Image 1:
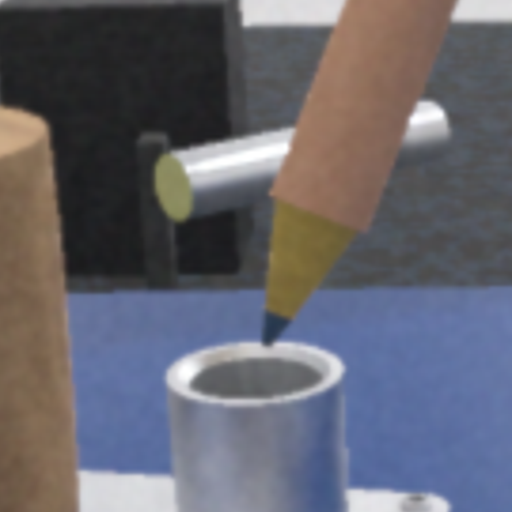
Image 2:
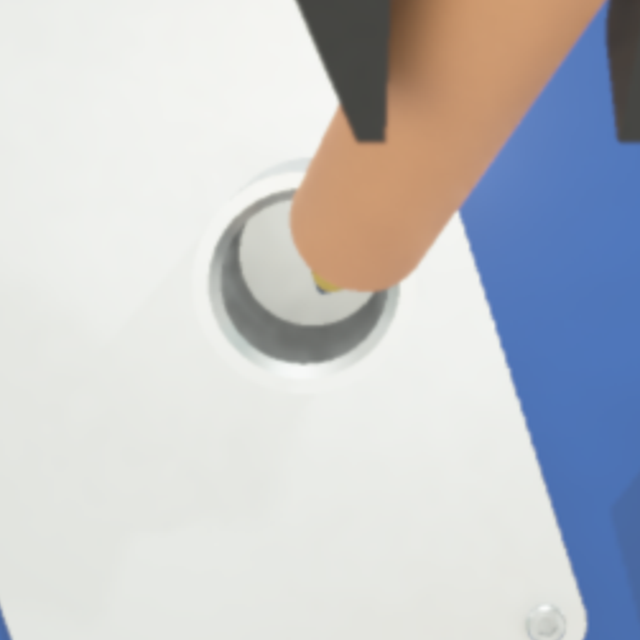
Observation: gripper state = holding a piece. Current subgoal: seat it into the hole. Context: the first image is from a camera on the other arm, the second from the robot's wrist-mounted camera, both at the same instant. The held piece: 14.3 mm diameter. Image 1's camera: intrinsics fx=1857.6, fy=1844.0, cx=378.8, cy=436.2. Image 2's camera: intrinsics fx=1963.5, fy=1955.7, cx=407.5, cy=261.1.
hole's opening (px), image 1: (254,371)
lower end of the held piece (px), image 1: (265,346)
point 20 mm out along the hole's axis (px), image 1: (247,235)
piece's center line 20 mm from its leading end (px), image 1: (318,212)
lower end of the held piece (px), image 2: (322,287)
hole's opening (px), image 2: (304,283)
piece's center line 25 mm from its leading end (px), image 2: (371,204)
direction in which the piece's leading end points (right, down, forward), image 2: [-0.23, 0.34, 0.91]
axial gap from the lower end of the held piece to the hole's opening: 4 mm
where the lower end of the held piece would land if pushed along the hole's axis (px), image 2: (323,283)
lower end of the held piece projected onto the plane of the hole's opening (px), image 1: (267,374)
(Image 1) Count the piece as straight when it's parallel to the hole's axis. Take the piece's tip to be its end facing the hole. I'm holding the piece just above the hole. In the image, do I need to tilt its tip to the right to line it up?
Yes
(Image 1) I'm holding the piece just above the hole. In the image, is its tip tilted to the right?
No
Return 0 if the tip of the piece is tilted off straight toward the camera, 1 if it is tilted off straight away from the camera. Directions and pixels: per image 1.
0
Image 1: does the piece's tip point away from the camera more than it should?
no
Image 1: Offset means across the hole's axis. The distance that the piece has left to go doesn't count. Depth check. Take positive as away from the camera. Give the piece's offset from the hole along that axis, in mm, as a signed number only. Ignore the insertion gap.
-1
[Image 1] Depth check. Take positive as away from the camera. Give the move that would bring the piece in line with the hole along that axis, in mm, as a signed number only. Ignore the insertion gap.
+1
